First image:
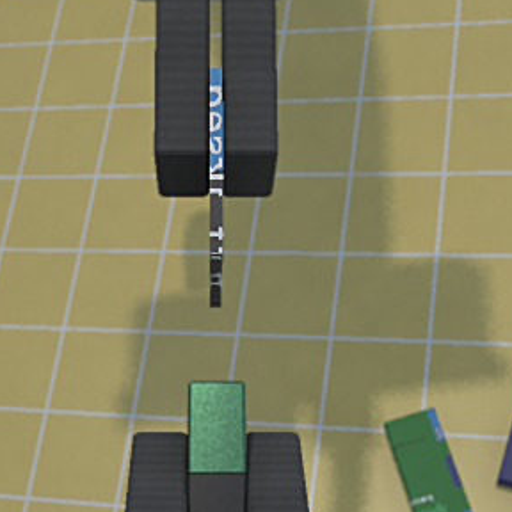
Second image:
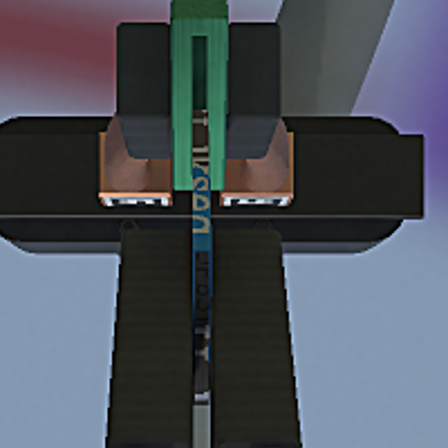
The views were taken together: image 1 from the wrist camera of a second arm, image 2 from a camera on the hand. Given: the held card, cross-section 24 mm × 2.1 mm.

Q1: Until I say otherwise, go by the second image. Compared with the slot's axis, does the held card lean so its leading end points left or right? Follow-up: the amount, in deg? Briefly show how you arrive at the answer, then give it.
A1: Leading end at (200, 184)
30 mm back along its center line: (201, 321)
If it were straight, that would be at (201, 321)
The difference has a component of 0.0 px left
At about 8.35 px/mm, that's 0.0 / 8.35 = 0.0 mm
Its tail end leans asin(0.0 / 30) = 0° that way
Answer: 0 deg

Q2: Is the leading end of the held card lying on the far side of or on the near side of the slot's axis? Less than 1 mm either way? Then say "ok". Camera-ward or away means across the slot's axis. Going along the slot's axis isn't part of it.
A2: ok
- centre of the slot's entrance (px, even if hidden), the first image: (215, 406)
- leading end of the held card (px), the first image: (215, 282)
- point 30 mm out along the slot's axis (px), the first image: (215, 234)
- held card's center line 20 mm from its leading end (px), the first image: (215, 172)
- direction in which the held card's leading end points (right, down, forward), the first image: [0.00, 0.98, -0.18]
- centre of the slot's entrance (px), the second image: (199, 108)
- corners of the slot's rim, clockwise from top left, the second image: (191, 35), (207, 35), (206, 175), (191, 175)
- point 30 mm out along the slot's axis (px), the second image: (200, 219)
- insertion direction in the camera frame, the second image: [-0.01, -0.62, 0.79]
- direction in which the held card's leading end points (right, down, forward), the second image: [-0.01, -0.62, 0.79]
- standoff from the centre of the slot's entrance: 21.4 mm
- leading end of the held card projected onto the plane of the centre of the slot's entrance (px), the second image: (199, 108)
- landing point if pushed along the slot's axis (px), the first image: (215, 406)
